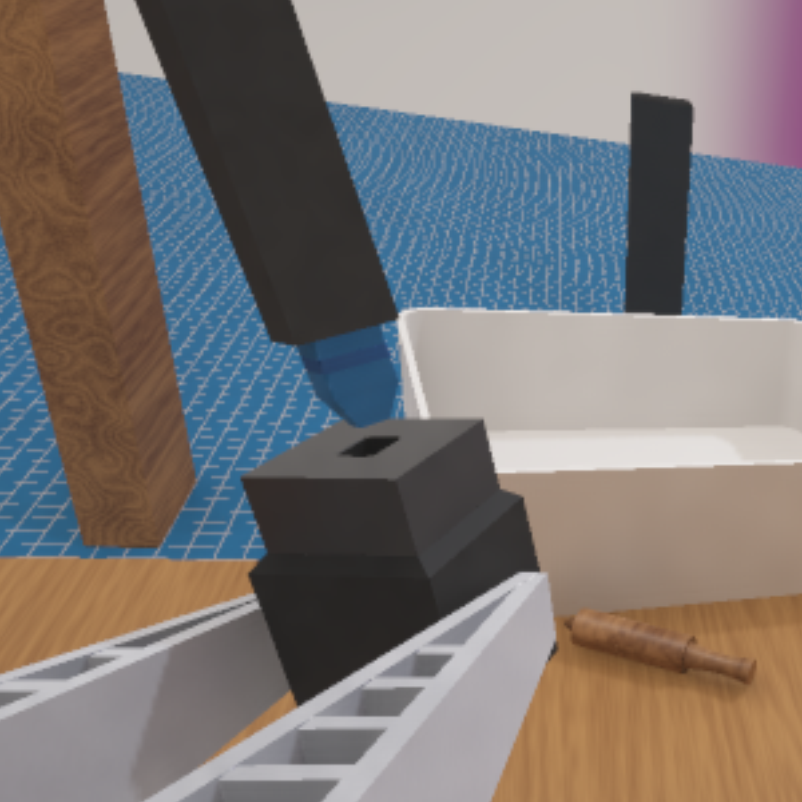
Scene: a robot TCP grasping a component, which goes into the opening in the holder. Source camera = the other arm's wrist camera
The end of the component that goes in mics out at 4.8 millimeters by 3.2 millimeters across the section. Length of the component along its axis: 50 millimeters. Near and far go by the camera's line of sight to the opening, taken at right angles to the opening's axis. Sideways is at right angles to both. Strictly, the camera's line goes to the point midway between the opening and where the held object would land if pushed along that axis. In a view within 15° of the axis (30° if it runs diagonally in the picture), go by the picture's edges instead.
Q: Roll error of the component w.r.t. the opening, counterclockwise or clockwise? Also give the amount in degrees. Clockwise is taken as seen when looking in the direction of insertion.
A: 33 degrees clockwise
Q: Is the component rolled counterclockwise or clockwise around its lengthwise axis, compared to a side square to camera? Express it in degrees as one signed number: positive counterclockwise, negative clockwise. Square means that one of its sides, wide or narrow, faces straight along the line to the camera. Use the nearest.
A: 21
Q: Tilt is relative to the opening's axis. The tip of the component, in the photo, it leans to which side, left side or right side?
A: right
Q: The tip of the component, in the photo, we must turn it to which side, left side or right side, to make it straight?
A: left
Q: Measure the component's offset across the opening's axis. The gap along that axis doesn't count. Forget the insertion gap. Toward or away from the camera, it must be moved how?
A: Away from the camera
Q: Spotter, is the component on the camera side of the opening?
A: Yes
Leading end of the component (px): (370, 422)
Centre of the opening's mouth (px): (368, 446)
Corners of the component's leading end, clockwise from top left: (350, 425), (380, 416), (390, 418), (360, 428)
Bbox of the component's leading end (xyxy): [350, 416, 390, 428]
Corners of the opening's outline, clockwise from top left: (334, 455), (366, 436), (402, 436), (371, 456)
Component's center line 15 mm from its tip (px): (290, 205)
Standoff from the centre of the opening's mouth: 0.0105 m
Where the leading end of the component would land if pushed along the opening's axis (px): (409, 553)
